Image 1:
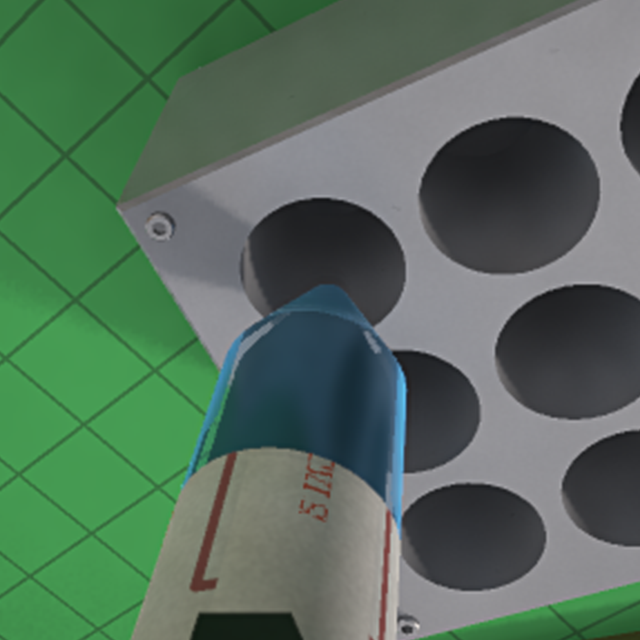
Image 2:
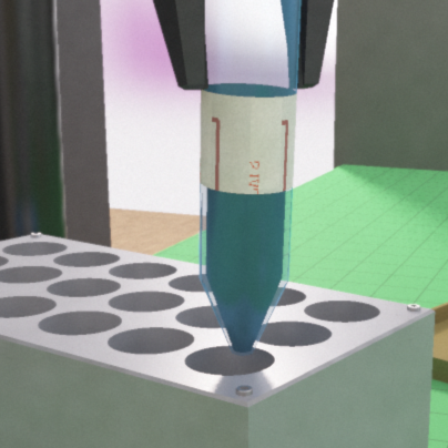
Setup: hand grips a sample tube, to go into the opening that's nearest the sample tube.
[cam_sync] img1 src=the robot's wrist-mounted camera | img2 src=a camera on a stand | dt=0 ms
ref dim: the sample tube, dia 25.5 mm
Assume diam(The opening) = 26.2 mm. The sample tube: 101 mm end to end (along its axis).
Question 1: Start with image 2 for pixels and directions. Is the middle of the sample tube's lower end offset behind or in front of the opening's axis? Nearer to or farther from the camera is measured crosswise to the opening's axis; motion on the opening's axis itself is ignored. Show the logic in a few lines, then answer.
Image 2: tip at x=242, y=351, opening at x=230, y=359
Image 1: tip at x=328, y=301, opening at x=322, y=271
Let g be the gap along the axis, d the offset away from image 2's camera, and s the offset to the right in image 2
s ≈ 3.5 mm
In image 2 it looks 2.4 mm out along the axis: 0.94 g + 0.34 d = 2.4
In image 1 it looks 1.3 mm across the axis (right is positive): 0.92 d - 0.39 s = 1.3
Solving: g = 1.5 mm, d = 2.9 mm
Final answer: Behind
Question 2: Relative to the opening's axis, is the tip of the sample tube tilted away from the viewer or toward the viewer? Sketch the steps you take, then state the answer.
If it were straight, the sample tube would be seen about 71° from end-on
It's seen about 67° from end-on
Its tail end leans 71 - 67 = 4° toward the viewer, so its tip points away from the viewer
Final answer: Away
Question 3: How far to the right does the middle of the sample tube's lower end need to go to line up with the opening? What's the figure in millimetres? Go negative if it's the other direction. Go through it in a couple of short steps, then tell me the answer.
Tip at x=242, y=351, opening at x=230, y=359
Gap along the axis ≈ 1.5 mm
Pushed straight in, it lands at x=242, y=356
Its miss has a component of 12.3 px to the right
Scale that way ≈ 3.45 px/mm
Offset = 12.3 / 3.45 = 3.6 mm
Final answer: -3.6
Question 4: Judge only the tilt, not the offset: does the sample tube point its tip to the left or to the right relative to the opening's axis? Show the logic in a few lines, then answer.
Tip at x=242, y=351
50 mm back along its center line: x=246, y=184
If it were straight, that would be at x=241, y=181
The difference has a component of 5.5 px to the right
At about 3.63 px/mm, that's 5.5 / 3.63 = 1.5 mm
Its tail end leans asin(1.5 / 50) = 2° that way, so its tip points to the left
Final answer: Left
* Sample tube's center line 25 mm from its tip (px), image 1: x=310, y=398
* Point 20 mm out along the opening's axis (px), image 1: x=318, y=344
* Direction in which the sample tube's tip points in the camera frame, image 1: [0.19, -0.44, 0.88]
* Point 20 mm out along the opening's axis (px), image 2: x=229, y=293
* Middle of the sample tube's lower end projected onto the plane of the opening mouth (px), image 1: x=328, y=296
